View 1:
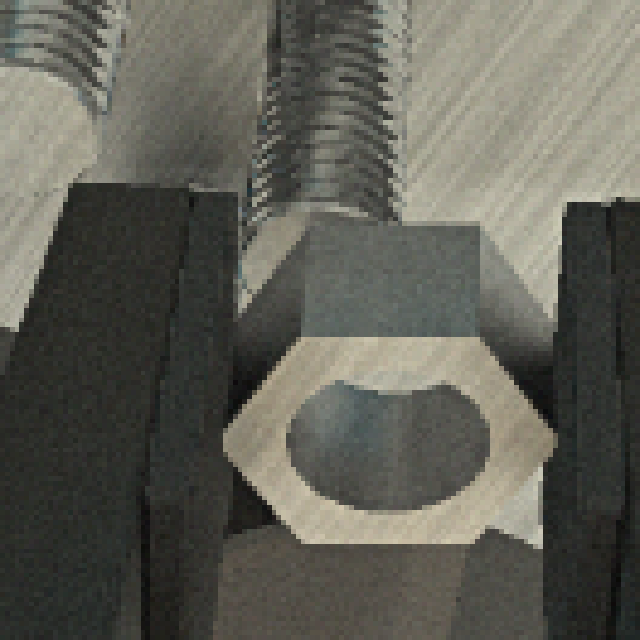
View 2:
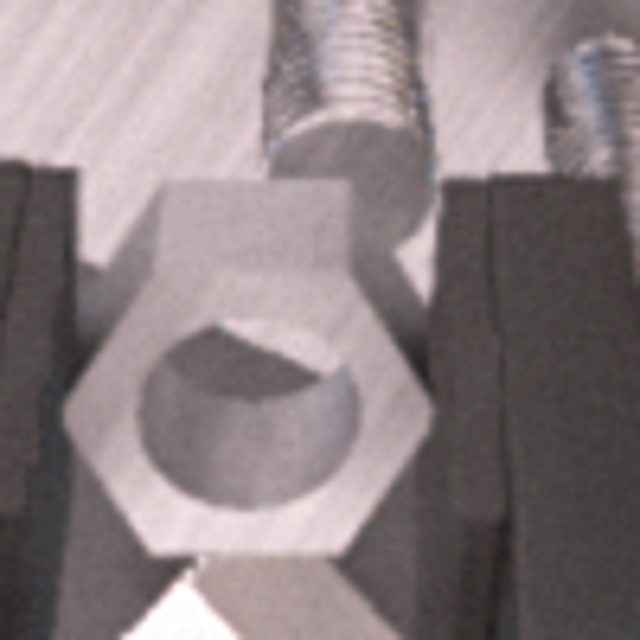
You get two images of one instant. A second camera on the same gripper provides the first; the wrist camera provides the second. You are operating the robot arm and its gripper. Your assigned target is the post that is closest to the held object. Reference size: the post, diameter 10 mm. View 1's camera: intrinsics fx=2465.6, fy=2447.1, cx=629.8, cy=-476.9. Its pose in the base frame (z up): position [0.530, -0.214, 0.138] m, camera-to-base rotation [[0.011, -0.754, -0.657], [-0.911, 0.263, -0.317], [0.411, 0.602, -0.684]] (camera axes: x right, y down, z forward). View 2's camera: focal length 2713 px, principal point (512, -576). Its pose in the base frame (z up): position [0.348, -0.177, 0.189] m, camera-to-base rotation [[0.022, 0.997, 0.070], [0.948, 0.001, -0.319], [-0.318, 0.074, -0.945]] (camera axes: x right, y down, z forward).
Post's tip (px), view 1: (319, 268)
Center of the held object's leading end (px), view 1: (395, 323)
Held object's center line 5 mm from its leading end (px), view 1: (391, 392)
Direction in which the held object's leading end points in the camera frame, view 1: [-0.04, -0.47, 0.88]
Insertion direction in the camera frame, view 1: [-0.05, -0.44, 0.90]
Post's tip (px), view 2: (348, 189)
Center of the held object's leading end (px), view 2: (254, 311)
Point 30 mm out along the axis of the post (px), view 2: (346, 596)
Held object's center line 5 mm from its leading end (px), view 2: (251, 371)
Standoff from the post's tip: 7.1 mm
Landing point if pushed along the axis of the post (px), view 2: (258, 228)
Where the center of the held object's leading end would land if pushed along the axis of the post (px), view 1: (399, 236)
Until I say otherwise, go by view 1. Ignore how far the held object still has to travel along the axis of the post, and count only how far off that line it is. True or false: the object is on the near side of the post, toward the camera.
True
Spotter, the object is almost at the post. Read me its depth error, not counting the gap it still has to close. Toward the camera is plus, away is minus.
+2.7 mm
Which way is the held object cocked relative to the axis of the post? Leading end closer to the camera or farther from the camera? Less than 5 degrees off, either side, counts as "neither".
neither
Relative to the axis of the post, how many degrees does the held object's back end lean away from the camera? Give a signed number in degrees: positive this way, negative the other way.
2.0
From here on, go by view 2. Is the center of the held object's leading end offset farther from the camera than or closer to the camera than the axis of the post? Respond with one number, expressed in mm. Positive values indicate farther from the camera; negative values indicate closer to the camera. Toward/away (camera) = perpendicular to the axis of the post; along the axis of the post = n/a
2.5
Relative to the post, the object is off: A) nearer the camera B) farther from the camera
B
